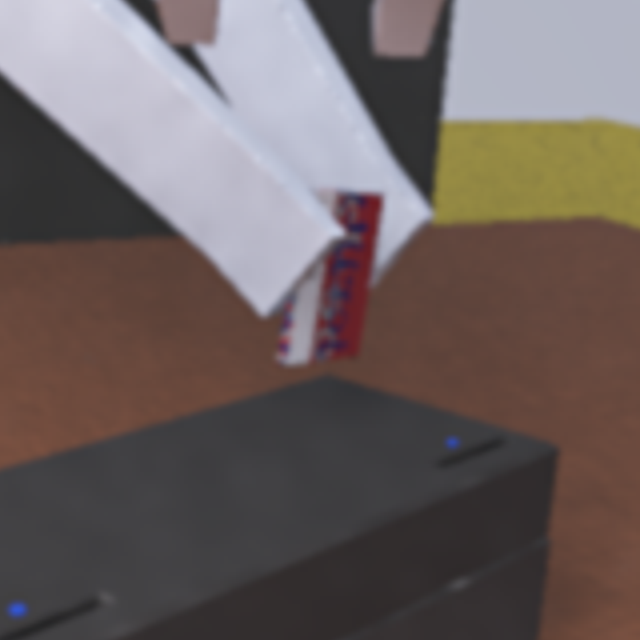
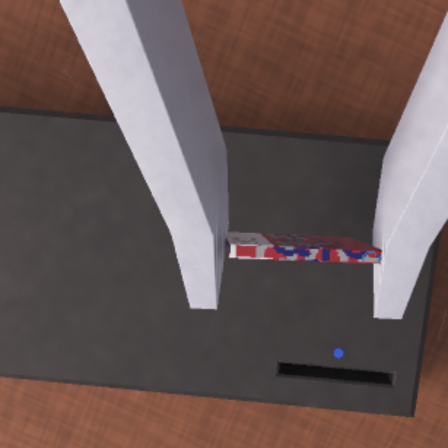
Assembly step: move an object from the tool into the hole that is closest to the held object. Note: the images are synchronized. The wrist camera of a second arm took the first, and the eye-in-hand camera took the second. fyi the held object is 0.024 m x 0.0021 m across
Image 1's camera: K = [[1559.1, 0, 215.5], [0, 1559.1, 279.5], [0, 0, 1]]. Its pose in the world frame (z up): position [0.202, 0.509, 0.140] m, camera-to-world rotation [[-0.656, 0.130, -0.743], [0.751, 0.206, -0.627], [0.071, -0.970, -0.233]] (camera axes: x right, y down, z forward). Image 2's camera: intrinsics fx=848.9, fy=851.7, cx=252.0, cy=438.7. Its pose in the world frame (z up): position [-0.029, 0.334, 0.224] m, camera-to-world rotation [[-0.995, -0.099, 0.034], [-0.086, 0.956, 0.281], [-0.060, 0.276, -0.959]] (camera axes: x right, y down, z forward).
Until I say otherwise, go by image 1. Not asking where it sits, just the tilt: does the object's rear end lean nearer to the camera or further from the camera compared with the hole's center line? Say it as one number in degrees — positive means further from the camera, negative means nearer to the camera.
+5.6
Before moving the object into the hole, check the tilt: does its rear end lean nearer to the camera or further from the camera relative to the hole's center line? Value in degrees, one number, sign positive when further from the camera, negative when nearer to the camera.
+5.6
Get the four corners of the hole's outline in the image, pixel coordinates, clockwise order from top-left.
x=431, y=463, x=502, y=435, x=513, y=439, x=443, y=467
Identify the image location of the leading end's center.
x=319, y=359
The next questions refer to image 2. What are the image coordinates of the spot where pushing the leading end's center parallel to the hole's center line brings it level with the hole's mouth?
x=287, y=236
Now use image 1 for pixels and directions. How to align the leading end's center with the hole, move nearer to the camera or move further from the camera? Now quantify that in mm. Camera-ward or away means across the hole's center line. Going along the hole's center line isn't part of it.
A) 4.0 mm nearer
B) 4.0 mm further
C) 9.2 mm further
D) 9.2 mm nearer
A
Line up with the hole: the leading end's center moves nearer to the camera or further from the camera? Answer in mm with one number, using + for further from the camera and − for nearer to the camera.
-4.0
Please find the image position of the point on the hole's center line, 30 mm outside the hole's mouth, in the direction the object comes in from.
x=491, y=293
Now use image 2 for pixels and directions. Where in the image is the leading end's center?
x=286, y=240
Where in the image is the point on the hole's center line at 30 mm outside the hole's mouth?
x=341, y=408
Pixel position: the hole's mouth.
x=336, y=374
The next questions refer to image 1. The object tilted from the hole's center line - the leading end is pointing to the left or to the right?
left
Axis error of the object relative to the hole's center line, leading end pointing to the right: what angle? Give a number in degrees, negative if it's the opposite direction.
-3.9
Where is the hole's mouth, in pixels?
x=473, y=451
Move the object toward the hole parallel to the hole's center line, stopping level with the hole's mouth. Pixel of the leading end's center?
x=313, y=425
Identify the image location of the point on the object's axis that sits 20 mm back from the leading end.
x=336, y=255
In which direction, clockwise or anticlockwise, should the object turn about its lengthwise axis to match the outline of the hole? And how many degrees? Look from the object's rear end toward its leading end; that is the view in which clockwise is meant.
2.3° clockwise
